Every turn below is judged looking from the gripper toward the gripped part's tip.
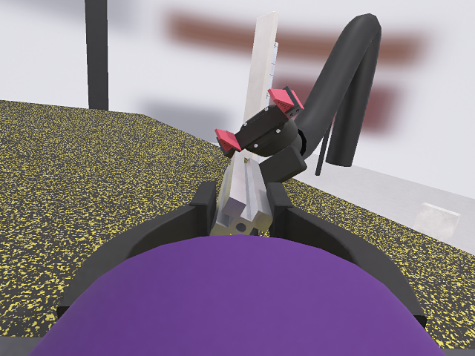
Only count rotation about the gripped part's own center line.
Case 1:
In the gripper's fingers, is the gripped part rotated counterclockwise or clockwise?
Clockwise
